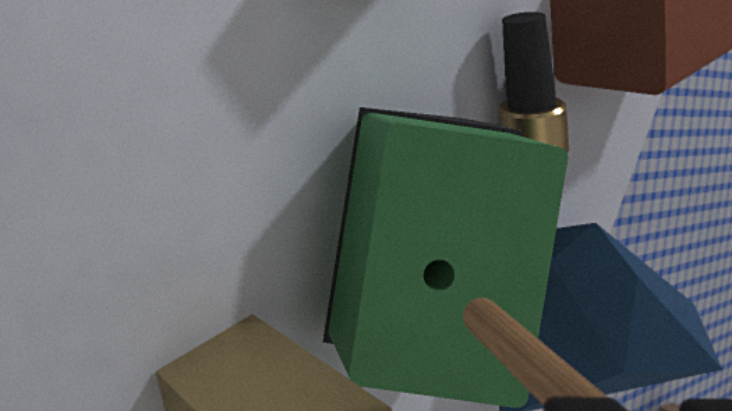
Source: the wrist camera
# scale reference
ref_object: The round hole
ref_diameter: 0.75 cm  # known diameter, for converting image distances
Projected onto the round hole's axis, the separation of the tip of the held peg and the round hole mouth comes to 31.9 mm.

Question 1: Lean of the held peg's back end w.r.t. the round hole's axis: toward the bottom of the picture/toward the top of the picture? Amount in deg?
Up, 1°
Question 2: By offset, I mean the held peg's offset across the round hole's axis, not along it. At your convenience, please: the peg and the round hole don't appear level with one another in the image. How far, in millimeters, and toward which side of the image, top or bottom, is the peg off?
Toward the top, 3.0 mm
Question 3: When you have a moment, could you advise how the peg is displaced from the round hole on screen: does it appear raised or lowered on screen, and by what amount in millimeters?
Raised, 3.0 mm
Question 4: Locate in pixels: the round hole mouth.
(439, 275)
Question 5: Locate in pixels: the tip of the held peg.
(481, 316)
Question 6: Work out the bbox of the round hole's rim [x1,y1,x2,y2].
[423, 259, 454, 290]
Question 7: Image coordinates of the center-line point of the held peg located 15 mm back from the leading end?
(518, 349)
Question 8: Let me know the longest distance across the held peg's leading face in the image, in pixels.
37 px
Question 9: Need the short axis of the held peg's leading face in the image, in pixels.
37 px
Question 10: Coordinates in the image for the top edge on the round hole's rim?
(439, 259)
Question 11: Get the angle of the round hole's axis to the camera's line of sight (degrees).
27°
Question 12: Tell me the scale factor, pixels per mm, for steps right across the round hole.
4.2
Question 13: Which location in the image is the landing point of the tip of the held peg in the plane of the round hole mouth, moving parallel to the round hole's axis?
(424, 262)
